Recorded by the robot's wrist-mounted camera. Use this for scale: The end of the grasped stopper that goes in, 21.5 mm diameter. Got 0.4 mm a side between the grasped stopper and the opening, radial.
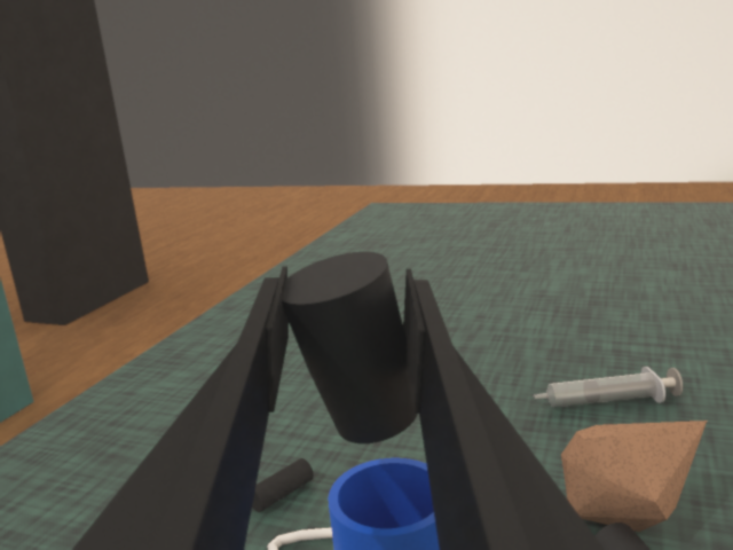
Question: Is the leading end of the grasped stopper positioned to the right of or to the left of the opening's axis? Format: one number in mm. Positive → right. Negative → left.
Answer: -1.2

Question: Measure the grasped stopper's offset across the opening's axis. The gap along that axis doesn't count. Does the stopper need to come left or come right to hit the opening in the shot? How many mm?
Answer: Right, 1.2 mm

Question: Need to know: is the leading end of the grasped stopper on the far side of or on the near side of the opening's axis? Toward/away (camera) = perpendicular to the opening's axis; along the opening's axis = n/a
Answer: Far side

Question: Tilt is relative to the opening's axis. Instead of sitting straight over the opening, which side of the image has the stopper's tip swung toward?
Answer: Right

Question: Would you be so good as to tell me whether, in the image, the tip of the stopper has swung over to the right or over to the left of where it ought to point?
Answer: It has swung 11° over to the right.

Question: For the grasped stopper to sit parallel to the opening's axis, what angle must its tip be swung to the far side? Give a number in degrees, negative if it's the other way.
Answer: -4
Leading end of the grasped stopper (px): (377, 416)
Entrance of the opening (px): (389, 493)
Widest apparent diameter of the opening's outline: 105 px
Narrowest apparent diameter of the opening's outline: 65 px
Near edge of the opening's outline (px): (393, 528)
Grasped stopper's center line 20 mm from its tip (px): (352, 337)
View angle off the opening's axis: 54°
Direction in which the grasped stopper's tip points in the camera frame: [0.27, 0.89, 0.37]
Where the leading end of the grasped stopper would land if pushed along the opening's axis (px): (382, 473)
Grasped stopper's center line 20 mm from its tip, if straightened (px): (370, 331)
